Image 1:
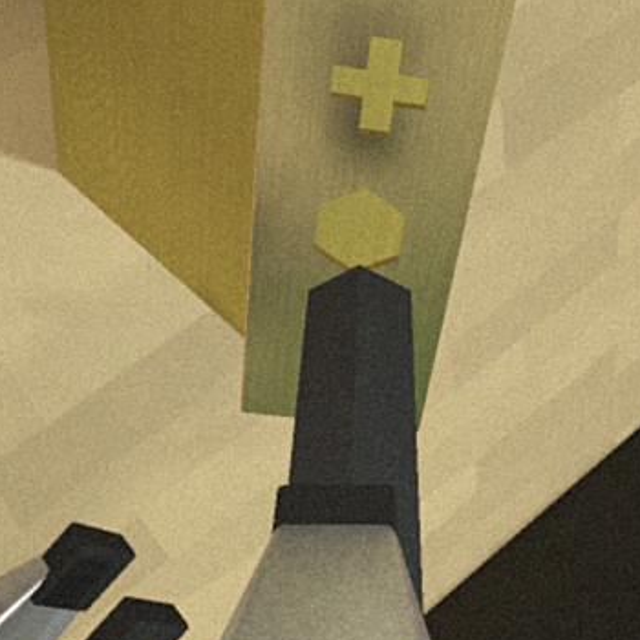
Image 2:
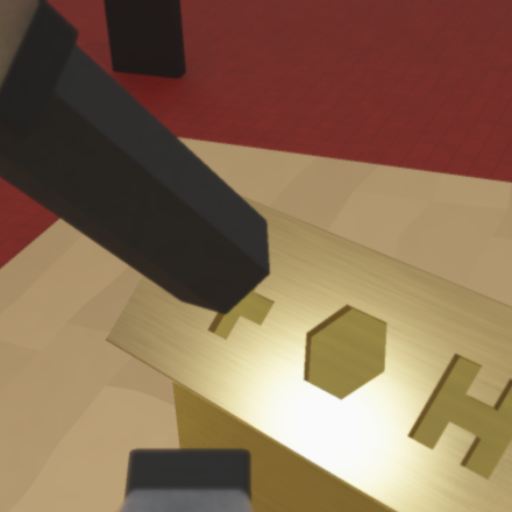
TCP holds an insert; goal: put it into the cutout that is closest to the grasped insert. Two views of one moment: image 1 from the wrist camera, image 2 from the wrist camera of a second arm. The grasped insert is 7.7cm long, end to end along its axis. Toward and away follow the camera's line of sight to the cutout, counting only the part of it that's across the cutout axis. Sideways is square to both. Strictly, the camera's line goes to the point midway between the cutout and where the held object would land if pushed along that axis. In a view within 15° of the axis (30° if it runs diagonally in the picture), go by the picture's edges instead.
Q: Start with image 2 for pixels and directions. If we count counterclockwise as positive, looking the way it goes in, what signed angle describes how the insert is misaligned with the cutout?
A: 8.3°
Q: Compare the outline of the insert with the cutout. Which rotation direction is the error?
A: Counterclockwise
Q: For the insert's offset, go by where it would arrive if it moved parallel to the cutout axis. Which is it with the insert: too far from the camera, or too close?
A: Too far from the camera, 6.2 mm.
